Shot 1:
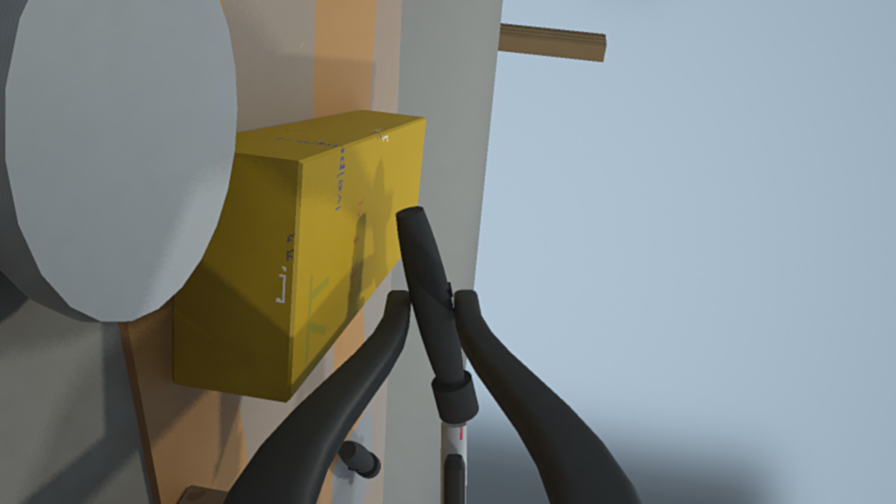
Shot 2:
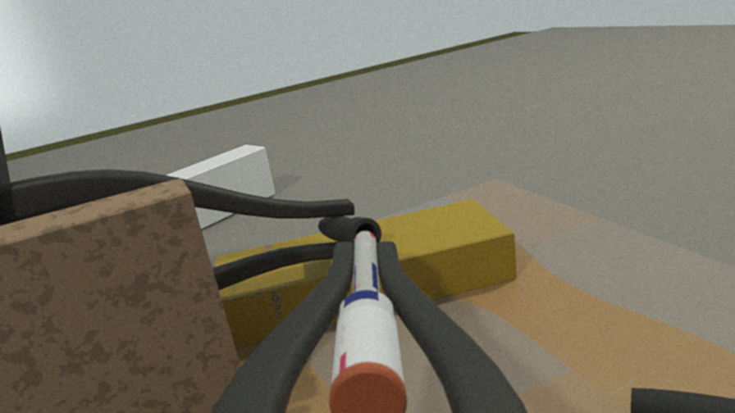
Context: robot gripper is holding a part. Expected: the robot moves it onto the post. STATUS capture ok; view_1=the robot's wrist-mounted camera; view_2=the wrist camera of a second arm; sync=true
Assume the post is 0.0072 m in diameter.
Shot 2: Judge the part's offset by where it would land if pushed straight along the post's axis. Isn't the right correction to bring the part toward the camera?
No

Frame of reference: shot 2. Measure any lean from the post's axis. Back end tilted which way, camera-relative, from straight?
Away from the camera.

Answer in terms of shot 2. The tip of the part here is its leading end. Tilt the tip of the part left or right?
Left
